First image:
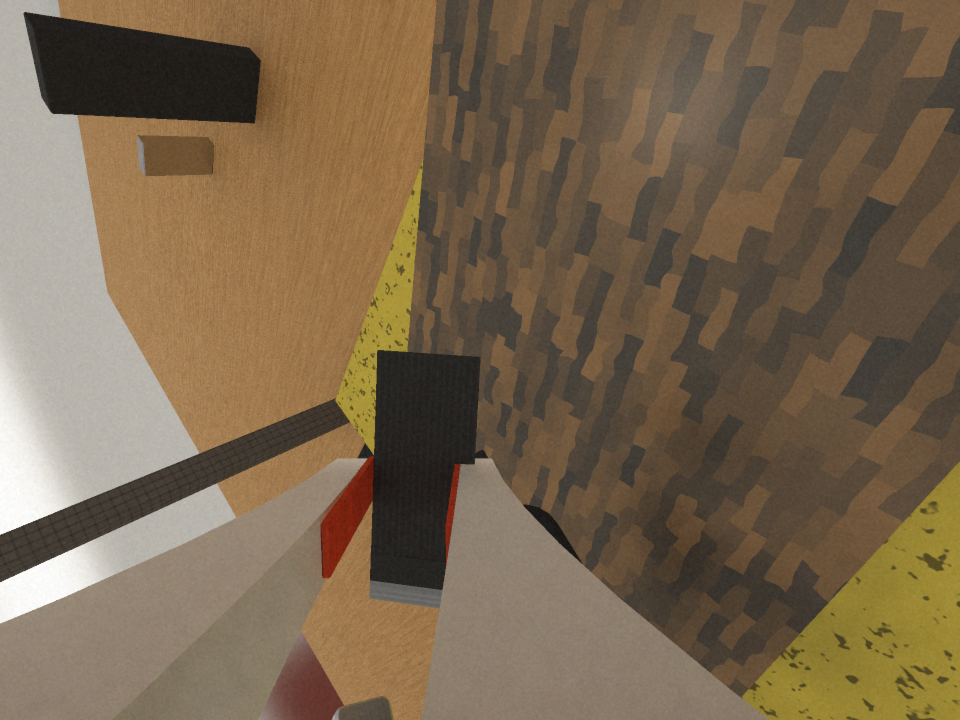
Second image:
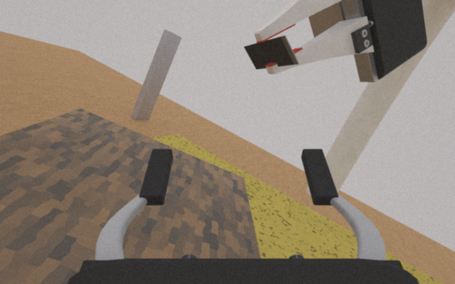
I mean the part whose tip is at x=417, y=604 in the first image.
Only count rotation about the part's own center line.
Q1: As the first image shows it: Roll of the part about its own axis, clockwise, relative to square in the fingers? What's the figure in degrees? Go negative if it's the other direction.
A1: 8

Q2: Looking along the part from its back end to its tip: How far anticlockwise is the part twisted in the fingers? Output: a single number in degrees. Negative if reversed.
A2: -8

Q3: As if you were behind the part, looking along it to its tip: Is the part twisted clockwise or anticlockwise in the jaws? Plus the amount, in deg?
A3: 8 degrees clockwise

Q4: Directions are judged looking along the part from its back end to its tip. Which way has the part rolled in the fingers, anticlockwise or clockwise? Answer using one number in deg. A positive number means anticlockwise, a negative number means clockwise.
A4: -8
